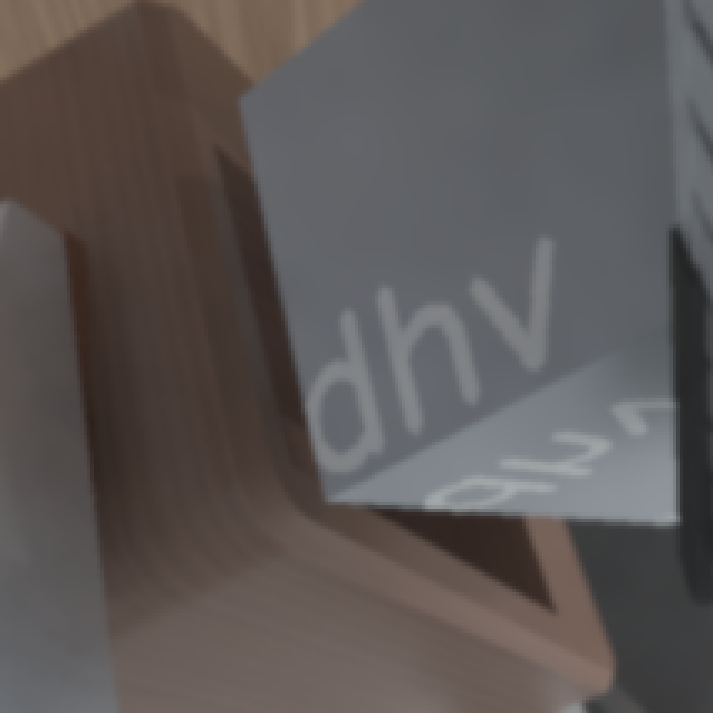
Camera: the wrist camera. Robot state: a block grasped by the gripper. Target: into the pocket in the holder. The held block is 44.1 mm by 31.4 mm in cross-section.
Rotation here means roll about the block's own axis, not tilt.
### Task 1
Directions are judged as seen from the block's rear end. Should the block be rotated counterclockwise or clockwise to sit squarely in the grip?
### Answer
clockwise

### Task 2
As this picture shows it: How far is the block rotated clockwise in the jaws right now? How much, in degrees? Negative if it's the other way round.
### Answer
-22

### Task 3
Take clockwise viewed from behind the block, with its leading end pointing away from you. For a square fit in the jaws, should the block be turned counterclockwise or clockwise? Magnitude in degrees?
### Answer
clockwise, 22 degrees
